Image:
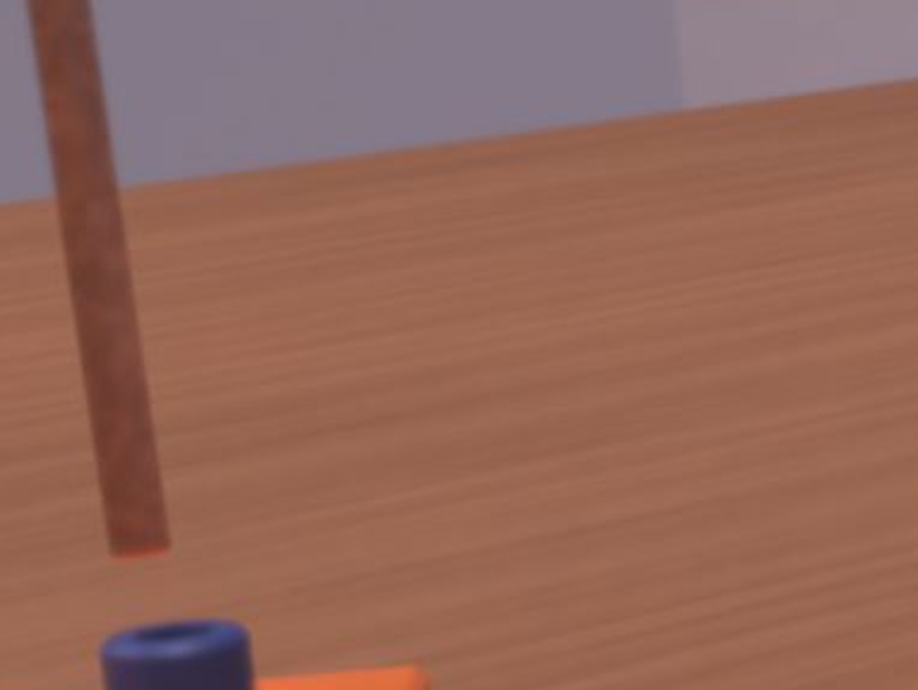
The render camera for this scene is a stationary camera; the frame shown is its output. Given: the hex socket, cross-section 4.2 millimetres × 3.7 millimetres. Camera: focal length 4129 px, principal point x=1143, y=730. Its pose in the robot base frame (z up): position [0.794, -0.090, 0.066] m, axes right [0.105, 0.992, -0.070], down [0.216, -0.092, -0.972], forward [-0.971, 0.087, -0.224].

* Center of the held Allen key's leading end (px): x=141, y=553
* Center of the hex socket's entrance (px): x=173, y=633
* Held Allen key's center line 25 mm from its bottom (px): x=66, y=54
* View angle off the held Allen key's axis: 81°
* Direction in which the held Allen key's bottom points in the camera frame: [0.09, 0.97, 0.23]
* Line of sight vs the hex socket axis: 80°
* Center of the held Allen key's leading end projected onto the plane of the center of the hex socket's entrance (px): x=147, y=604

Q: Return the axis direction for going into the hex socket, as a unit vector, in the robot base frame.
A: [0.00, 0.00, -1.00]

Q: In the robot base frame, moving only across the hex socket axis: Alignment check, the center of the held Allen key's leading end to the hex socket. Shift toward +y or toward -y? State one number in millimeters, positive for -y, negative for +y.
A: -2.3

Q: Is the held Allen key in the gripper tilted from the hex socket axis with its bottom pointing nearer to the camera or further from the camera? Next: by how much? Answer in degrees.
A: 0°

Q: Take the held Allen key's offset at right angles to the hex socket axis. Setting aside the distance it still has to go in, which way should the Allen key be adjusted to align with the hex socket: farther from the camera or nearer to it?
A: Nearer

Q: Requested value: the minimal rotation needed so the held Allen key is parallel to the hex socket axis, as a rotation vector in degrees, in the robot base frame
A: [-1, 0, 0]

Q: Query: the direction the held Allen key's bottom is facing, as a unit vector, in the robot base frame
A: [0.00, 0.02, -1.00]

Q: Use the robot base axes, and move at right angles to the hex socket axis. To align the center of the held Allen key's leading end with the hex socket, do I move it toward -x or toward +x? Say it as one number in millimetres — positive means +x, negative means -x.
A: 8.6

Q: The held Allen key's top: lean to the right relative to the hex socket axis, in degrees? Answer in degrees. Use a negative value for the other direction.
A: -1
